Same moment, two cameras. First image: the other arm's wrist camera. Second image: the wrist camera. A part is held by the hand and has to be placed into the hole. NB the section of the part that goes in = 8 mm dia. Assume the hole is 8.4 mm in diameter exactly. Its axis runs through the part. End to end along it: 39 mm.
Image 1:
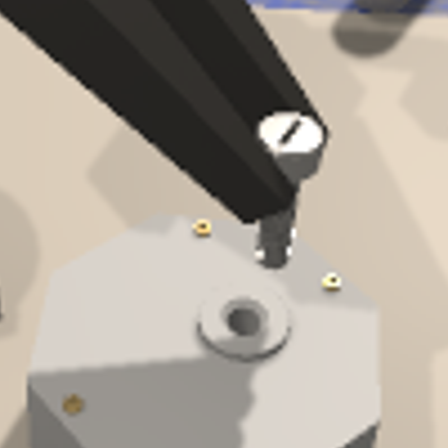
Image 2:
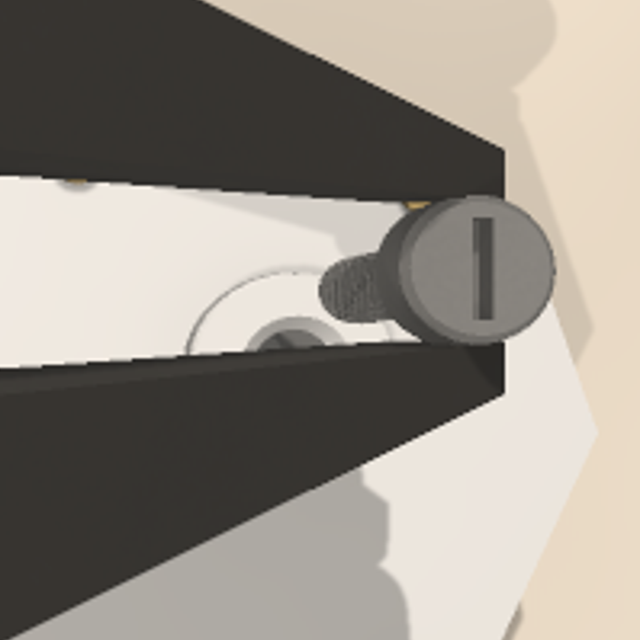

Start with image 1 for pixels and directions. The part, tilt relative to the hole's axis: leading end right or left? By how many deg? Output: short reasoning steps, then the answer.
Leading end at [272, 258]
30 mm back along its center line: [286, 162]
If it were straight, that would be at [282, 167]
The difference has a component of 3.0 px right
At about 4.52 px/mm, that's 3.0 / 4.52 = 0.7 mm
Its rear end leans asin(0.7 / 30) = 1° that way, so its leading end points left
Final answer: left, 1 deg
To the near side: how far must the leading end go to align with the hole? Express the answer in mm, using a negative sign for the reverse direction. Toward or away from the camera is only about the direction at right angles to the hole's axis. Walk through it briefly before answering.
Image 1: leading end at [272, 258], hole at [244, 316]
Image 2: leading end at [354, 291], hole at [297, 363]
Let g be the gap along the axis, d the offset away from image 1's camera, and s the offset to the right in image 1
s ≈ 5.1 mm
In image 1 it looks 14.1 mm out along the axis: 0.64 g + 0.77 d - 0.01 s = 14.1
In image 2 it looks -9.2 mm across the axis (down is positive): -0.88 d - 0.47 s = -9.2
Solving: g = 12.8 mm, d = 7.7 mm
Final answer: 7.7
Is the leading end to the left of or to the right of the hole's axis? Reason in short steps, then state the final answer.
Leading end at [272, 258], hole at [244, 316]
Gap along the axis ≈ 12.8 mm
Pushed straight in, it lands at [268, 294]
Its miss has a component of 21.3 px right
Scale that way ≈ 4.18 px/mm
Offset = 21.3 / 4.18 = 5.1 mm
Final answer: right
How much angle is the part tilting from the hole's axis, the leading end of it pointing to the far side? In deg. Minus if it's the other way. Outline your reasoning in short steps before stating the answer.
If it were straight, the part would be seen about 42° from end-on
It's seen about 46° from end-on
Its rear end leans 46 - 42 = 4° to the far side, so its leading end points to the near side
Final answer: -4
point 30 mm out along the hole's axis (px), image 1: [252, 230]
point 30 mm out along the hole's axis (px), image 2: [382, 373]
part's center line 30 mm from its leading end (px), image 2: [450, 274]
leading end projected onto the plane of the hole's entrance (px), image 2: [319, 290]
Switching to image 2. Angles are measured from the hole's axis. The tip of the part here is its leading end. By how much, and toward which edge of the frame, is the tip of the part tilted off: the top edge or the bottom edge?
4° toward the bottom edge
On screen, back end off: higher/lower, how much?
Higher, 4°
